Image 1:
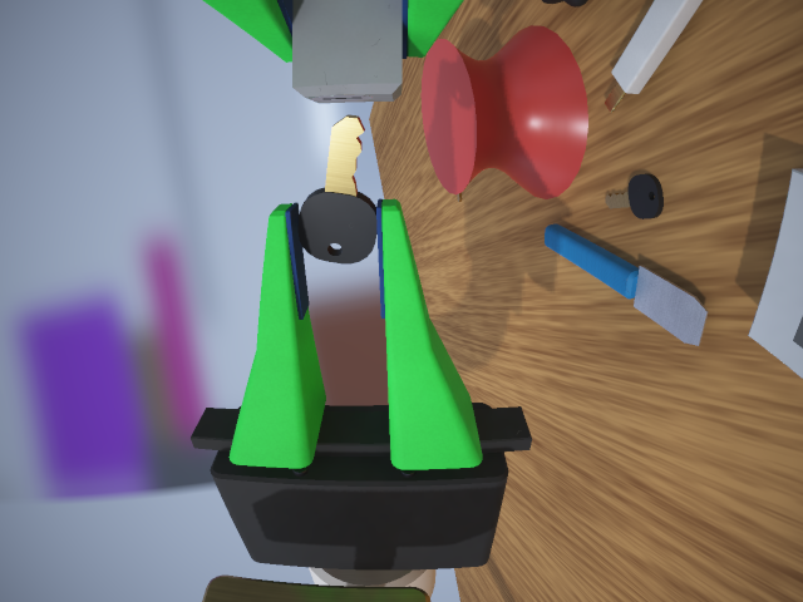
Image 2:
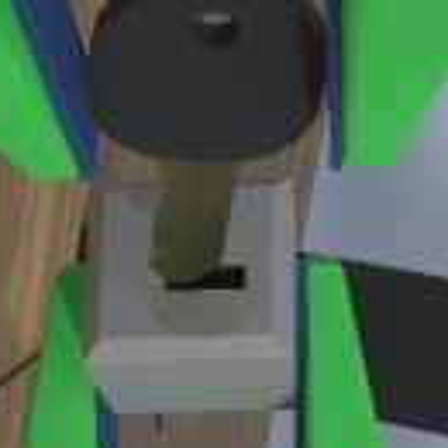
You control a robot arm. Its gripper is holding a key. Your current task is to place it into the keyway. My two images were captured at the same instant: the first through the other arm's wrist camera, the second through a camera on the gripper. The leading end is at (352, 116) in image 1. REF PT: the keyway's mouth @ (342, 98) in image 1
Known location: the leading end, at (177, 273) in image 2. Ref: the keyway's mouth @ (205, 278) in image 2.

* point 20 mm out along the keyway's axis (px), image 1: (343, 181)
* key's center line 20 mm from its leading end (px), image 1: (342, 192)
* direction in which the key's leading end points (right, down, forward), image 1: [0.18, -0.77, -0.62]
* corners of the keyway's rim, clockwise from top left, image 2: (165, 267), (246, 264), (245, 289), (164, 291)
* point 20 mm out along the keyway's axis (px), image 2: (186, 205)
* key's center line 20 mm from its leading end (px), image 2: (195, 145)
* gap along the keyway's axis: 4.6 mm
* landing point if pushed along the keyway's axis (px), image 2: (182, 288)
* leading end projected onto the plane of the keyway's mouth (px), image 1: (352, 97)

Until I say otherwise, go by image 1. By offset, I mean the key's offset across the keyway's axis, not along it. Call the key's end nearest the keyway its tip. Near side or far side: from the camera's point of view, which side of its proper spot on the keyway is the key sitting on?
Near side

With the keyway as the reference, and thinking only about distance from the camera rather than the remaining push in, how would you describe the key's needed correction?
Further from the camera

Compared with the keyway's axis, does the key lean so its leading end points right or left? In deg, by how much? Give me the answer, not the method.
8 deg right

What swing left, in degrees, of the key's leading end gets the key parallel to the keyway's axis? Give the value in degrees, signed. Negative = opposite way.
8

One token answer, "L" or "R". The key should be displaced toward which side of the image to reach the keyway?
L

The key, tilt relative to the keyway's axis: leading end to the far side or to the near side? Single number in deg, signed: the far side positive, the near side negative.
-19

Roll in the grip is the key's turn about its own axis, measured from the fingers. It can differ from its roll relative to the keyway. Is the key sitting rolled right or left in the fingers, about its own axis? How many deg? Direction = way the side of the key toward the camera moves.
2 deg left
